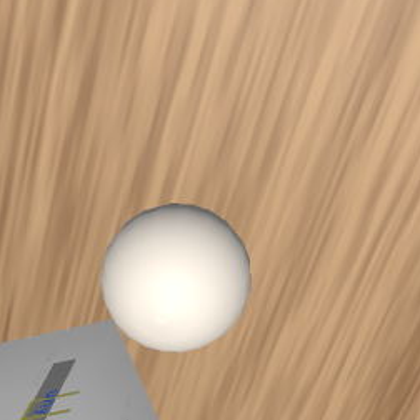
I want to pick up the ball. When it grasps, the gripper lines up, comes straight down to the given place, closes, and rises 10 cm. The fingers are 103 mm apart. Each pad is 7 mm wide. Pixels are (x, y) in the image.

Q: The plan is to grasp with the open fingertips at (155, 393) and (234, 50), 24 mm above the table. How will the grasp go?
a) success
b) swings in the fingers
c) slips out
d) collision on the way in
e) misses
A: a
